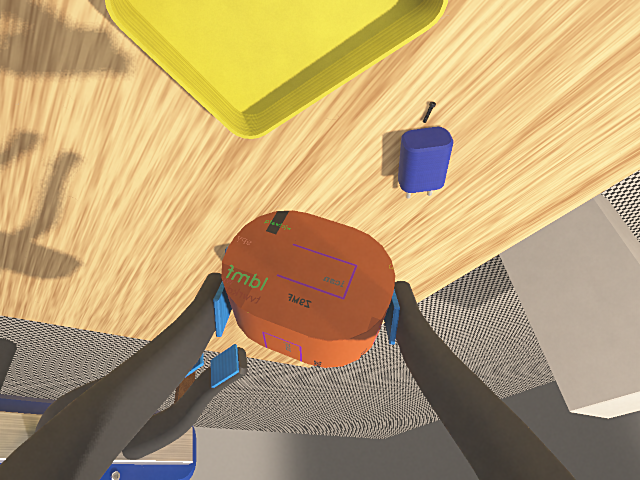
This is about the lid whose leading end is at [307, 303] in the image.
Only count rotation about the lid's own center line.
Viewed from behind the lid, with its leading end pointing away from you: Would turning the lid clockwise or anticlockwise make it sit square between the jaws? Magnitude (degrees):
19° anticlockwise
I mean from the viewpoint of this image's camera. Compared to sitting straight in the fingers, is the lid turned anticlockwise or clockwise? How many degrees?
19° clockwise
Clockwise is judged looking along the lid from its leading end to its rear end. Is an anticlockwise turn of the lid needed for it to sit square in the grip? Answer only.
no
